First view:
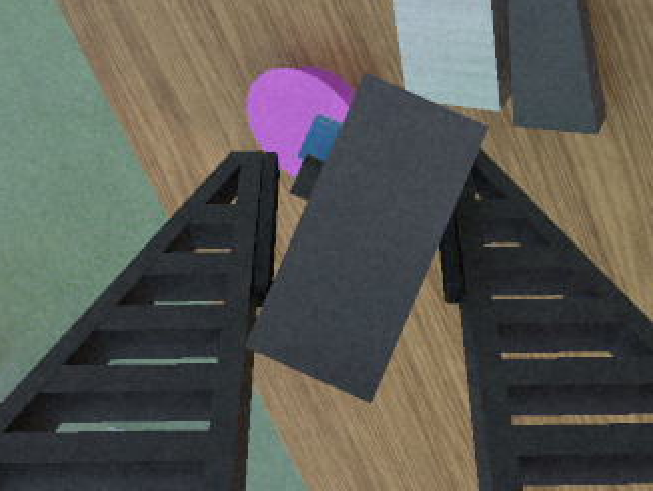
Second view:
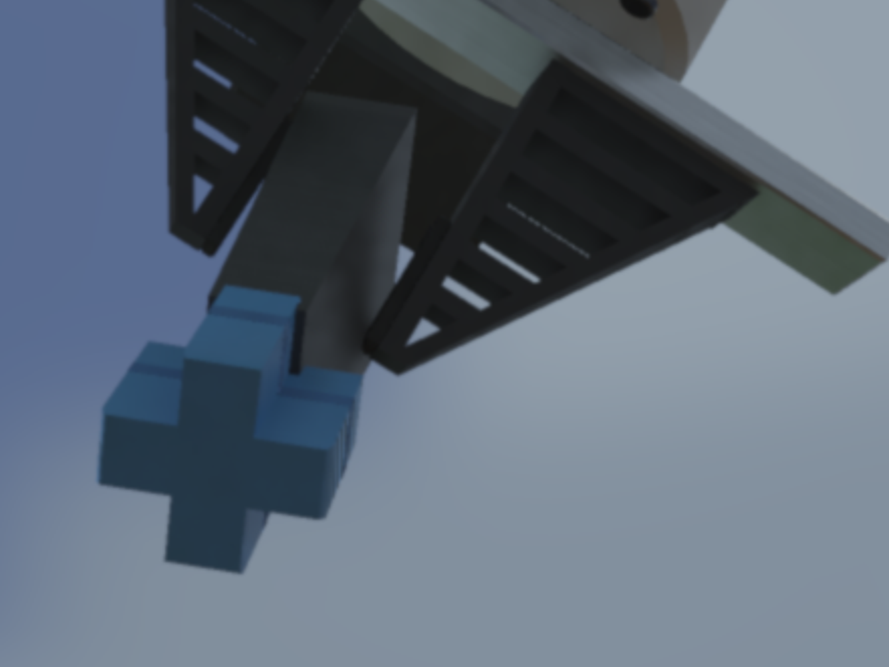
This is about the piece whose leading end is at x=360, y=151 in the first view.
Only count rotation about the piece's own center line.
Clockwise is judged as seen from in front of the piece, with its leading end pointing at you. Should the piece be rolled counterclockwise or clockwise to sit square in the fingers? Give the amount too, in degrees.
Clockwise, 24.8°

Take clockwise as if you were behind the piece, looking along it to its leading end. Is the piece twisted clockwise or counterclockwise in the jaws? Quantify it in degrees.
Clockwise, 24.8°

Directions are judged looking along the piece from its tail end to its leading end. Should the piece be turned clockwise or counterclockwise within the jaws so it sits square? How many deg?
Counterclockwise, 24.8°

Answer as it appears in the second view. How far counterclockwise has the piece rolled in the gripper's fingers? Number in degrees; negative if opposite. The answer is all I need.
24.8
